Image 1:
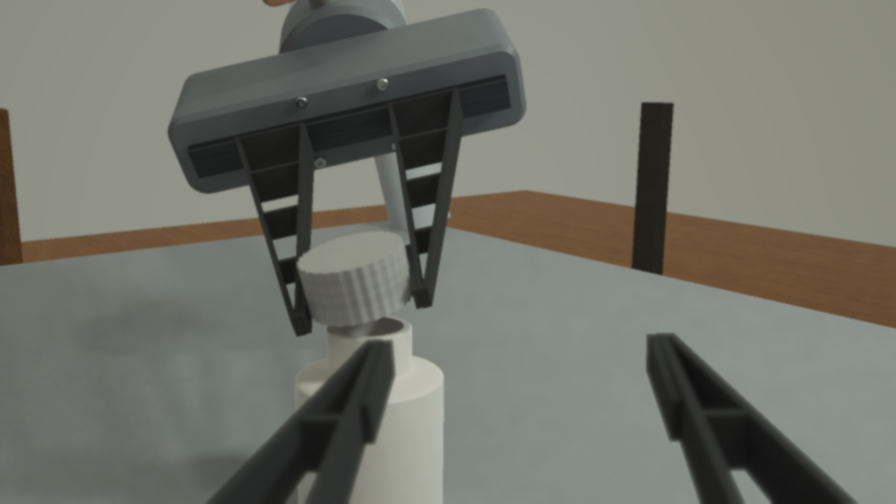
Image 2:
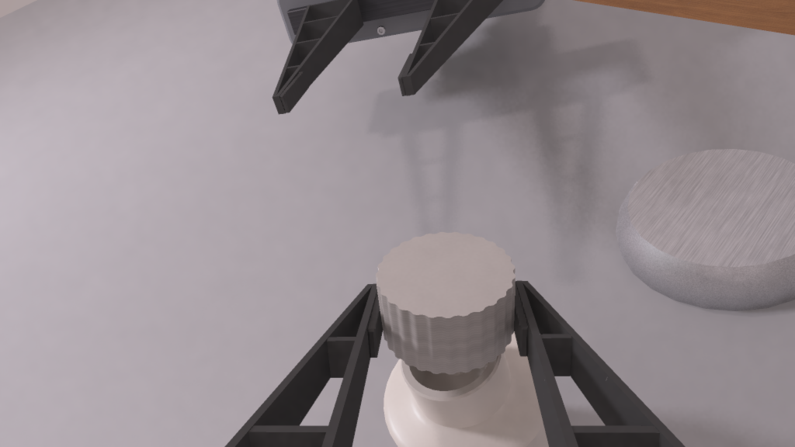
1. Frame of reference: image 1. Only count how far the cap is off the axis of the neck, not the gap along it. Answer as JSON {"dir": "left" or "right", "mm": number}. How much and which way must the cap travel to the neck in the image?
{"dir": "right", "mm": 2}
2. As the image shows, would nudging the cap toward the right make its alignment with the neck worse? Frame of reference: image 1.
No
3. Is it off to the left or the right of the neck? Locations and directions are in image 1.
left
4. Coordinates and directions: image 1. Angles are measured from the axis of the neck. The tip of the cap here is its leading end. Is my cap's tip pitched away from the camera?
Yes.
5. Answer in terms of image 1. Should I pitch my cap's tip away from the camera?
No.
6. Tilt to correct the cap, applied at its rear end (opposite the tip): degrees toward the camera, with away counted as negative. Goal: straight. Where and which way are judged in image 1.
-8°
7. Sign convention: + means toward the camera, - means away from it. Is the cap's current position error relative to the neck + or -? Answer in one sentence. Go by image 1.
The error is +.
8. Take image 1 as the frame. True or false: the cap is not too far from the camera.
True
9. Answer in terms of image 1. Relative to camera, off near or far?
Near
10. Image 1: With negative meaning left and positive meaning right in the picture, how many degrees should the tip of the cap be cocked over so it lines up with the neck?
-13°
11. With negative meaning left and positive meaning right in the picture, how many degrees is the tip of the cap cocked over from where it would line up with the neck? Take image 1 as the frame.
13°
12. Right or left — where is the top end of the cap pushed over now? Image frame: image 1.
It is pushed over to the left.
